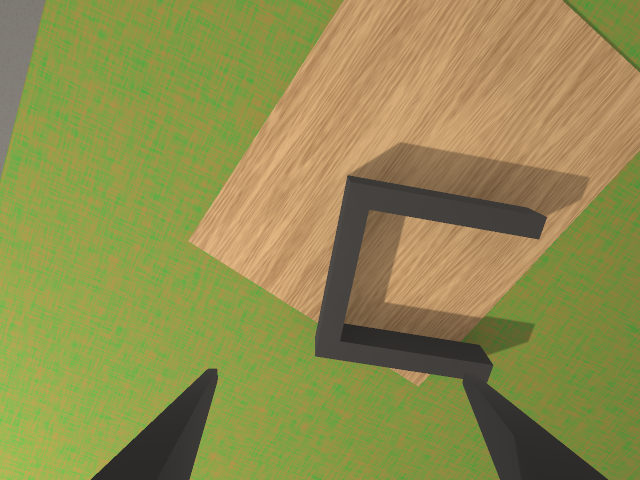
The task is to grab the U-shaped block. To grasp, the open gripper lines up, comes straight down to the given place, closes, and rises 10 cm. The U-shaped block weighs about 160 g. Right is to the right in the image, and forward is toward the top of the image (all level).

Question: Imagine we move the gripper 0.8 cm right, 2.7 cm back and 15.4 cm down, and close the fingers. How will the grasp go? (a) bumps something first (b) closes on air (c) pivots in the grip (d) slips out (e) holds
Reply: e

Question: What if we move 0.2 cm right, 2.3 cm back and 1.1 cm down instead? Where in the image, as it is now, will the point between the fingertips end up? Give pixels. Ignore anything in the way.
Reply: (343, 405)

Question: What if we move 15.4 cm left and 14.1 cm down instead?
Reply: (109, 249)

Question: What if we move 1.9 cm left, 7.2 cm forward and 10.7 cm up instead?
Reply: (154, 457)
